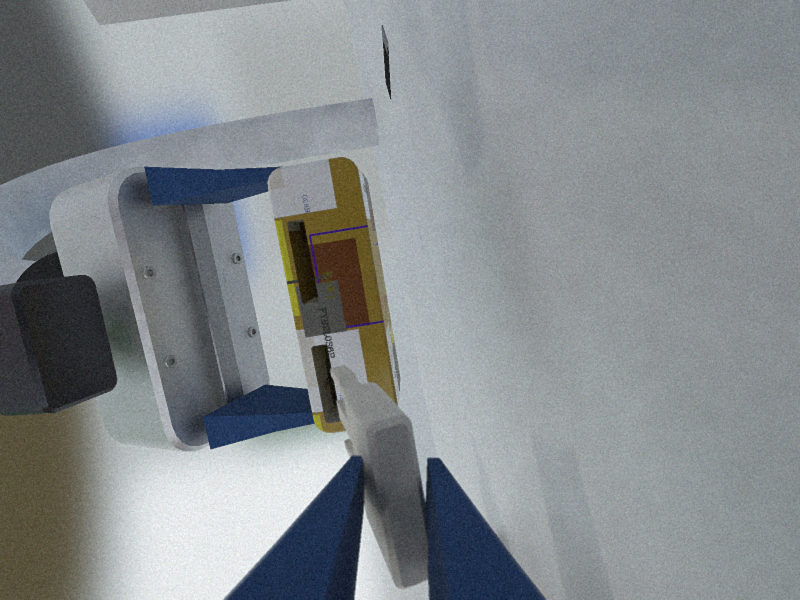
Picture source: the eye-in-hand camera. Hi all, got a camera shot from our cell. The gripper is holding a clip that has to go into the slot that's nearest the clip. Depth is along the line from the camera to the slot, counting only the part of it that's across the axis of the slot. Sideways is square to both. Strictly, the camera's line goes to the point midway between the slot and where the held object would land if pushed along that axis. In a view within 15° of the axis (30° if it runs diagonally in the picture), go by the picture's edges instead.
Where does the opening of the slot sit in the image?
[326, 384]
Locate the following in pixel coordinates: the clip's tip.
[345, 407]
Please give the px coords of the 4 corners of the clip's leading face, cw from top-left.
[329, 368], [346, 364], [361, 444], [345, 448]
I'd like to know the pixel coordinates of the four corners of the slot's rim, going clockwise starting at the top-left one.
[310, 346], [327, 343], [341, 421], [325, 423]
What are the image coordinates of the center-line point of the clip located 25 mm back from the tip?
[367, 443]
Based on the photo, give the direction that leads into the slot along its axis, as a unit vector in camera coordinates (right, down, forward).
[0.03, -0.15, 0.99]
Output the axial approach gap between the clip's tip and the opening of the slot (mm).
23 mm
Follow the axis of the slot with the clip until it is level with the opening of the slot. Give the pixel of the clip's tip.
[355, 378]
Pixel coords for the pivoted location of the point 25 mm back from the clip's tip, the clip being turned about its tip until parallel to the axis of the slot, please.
[329, 453]
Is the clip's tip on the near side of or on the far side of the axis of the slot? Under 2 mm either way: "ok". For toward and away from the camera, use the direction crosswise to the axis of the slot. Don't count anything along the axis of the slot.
near side
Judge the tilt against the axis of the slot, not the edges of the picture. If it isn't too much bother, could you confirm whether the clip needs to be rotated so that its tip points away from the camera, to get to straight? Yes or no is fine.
No
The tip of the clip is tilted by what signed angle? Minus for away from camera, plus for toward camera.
-11°
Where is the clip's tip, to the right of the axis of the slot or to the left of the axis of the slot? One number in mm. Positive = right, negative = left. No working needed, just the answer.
+8
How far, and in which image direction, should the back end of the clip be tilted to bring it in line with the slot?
15° to the left
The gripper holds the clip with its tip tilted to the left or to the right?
The tip is tilted to the left.
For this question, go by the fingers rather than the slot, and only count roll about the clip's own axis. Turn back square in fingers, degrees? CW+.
+11°
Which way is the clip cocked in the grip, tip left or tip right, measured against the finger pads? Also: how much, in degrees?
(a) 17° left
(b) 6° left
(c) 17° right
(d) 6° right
a
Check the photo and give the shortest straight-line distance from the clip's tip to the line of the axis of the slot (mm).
9 mm
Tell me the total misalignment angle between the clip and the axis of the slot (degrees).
18°
